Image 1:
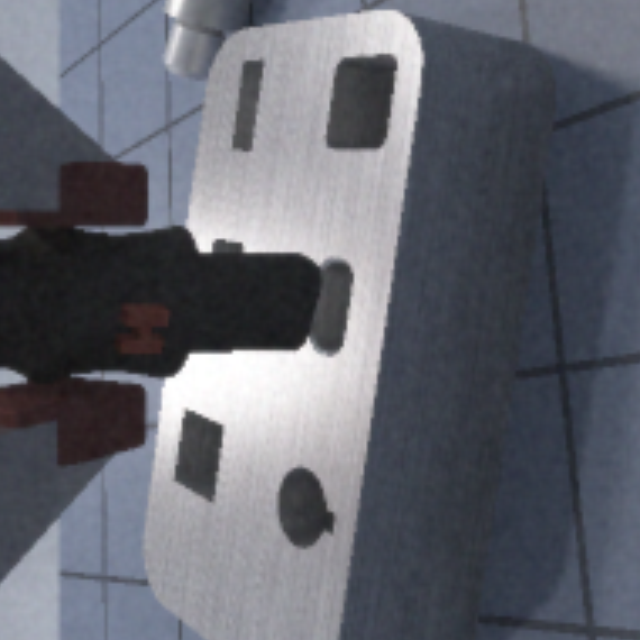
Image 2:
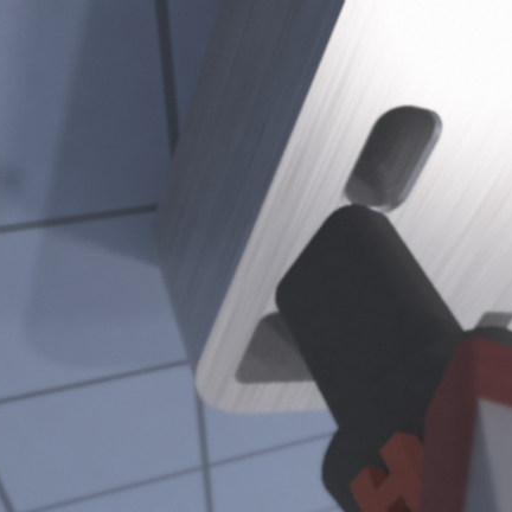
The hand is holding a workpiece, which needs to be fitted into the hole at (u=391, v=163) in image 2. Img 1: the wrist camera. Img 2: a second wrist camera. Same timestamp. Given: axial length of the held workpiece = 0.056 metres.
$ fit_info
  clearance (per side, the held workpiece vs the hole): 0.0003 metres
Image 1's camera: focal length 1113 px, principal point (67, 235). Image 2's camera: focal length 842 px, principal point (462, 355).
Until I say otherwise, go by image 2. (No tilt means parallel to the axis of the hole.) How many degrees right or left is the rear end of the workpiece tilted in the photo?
4° right.
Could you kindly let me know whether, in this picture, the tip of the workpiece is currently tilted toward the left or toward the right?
The tip is tilted toward the left.
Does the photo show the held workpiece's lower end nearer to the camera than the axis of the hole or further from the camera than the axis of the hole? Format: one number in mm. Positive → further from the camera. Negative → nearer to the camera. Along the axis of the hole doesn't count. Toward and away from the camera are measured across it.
-8.7
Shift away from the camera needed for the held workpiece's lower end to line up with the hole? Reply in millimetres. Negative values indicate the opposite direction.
8.7
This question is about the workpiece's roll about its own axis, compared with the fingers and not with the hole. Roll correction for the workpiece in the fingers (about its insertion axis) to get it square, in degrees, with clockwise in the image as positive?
-21°
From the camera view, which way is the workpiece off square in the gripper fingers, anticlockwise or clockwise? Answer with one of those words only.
clockwise
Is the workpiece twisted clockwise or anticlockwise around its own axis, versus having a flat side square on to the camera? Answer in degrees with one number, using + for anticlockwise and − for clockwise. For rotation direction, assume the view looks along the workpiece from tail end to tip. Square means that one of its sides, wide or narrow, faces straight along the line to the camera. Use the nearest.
31
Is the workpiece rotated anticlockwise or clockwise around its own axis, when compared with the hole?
Clockwise
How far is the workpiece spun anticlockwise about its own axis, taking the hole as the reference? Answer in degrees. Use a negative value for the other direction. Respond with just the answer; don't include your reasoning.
-16
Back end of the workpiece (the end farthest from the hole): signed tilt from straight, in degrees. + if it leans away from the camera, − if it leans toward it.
-3°
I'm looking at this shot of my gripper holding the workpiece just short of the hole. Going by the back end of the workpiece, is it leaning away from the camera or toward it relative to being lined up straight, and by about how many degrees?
Toward the camera, 3°
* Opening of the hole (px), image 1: (330, 306)
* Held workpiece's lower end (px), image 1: (301, 302)
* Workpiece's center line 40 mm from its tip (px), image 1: (63, 303)
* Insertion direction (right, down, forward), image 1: [0.90, 0.11, 0.42]
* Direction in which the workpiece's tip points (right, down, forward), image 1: [0.92, 0.02, 0.39]
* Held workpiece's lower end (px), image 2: (330, 259)
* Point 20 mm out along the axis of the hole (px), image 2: (454, 276)
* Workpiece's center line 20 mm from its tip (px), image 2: (410, 396)
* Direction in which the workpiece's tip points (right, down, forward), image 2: [-0.46, -0.70, 0.55]
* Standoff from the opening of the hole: 17.0 mm
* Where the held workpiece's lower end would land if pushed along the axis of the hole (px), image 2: (283, 157)
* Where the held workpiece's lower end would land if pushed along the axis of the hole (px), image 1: (386, 310)
